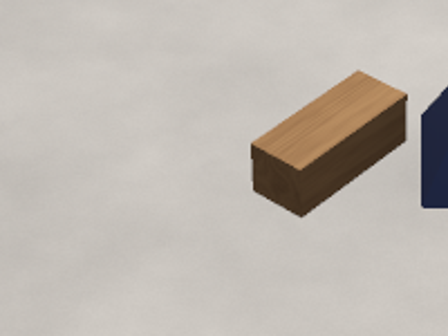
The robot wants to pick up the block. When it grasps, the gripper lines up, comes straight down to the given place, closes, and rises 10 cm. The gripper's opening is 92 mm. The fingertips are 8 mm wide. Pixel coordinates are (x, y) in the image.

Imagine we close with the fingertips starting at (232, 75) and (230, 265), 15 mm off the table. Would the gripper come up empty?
Yes
